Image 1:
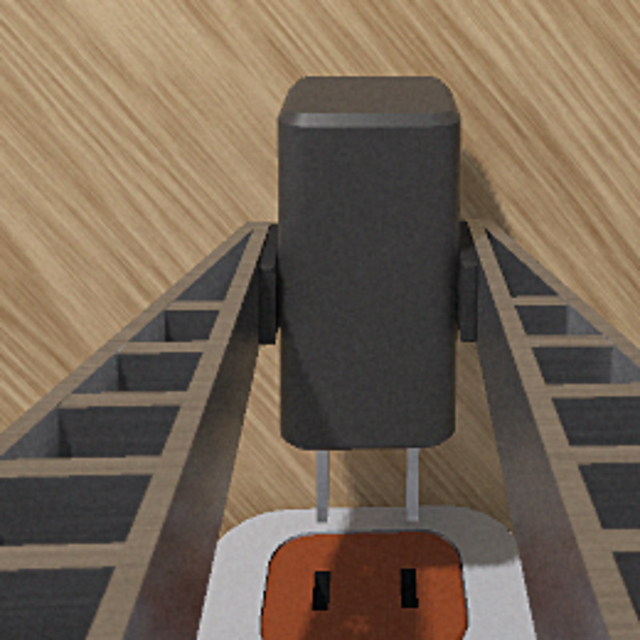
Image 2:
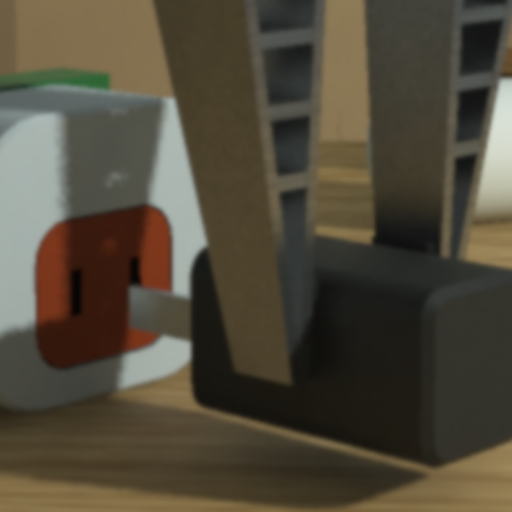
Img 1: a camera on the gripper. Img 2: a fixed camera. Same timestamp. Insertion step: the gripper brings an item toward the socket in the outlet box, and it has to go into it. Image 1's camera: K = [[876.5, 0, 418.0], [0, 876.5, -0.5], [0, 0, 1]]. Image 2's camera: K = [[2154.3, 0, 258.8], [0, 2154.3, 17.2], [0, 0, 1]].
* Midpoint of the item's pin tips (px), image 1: (367, 508)
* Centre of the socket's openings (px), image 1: (365, 588)
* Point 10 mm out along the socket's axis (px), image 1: (365, 526)
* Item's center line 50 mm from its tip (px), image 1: (369, 172)
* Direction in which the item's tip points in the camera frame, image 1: [-0.01, 0.99, 0.13]
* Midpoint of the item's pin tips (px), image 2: (161, 298)
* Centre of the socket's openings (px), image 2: (106, 285)
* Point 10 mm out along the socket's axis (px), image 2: (150, 295)
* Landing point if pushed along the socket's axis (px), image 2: (104, 286)
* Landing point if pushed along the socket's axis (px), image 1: (367, 588)
